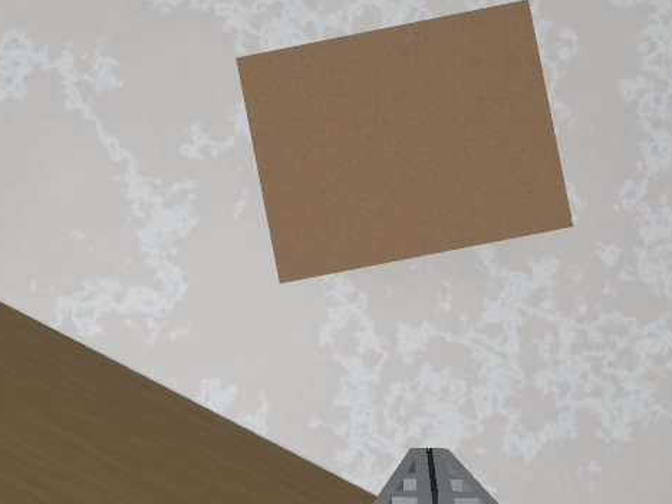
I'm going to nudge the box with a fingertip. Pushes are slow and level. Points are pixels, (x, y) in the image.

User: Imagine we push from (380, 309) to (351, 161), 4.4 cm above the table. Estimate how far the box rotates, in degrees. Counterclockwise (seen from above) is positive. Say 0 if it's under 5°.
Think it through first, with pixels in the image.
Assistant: In the image, it goes mostly up.
The center of mass is at (403, 158).
The push's line passes left of the center of mass.
Pushing up, left of the center of mass, turns it clockwise.
Answer: -26
